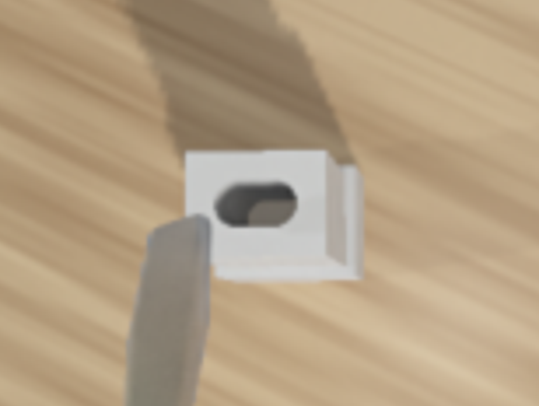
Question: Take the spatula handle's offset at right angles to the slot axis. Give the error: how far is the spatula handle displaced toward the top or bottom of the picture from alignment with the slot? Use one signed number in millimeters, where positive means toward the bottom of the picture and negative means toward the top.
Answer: +4.5 mm
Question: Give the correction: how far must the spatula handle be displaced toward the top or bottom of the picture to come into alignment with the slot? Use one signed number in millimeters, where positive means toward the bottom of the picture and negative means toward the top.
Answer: -4.5 mm
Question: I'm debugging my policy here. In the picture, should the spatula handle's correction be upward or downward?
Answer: Upward
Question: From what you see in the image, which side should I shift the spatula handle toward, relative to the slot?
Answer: The right
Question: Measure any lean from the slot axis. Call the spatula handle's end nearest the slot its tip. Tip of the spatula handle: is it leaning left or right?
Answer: Left.
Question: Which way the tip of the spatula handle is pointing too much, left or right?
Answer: It points too much to the left.
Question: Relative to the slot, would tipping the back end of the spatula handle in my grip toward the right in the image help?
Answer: No
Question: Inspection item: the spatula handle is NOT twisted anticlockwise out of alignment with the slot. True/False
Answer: False
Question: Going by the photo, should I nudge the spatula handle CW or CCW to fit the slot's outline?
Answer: Nudge it 17.3° CW.
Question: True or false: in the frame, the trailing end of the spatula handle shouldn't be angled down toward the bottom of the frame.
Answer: True
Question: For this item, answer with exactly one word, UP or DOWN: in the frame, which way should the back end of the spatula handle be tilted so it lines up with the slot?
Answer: UP
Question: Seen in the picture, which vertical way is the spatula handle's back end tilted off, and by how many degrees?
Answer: Down, 20.3°
